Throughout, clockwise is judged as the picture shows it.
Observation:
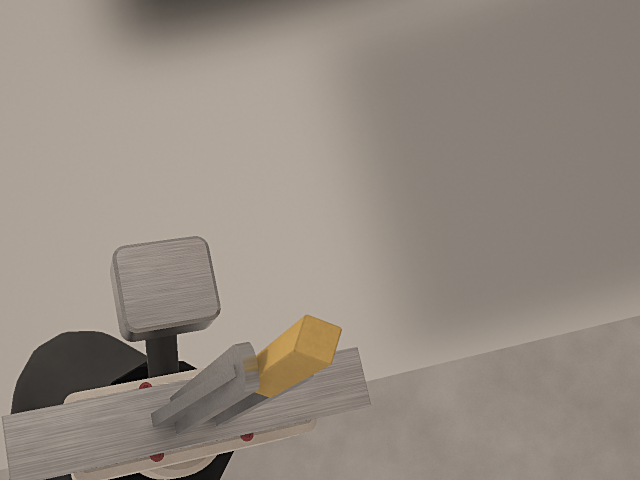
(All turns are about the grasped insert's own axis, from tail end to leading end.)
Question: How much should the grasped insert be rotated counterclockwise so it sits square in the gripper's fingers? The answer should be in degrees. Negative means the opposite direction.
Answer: 31
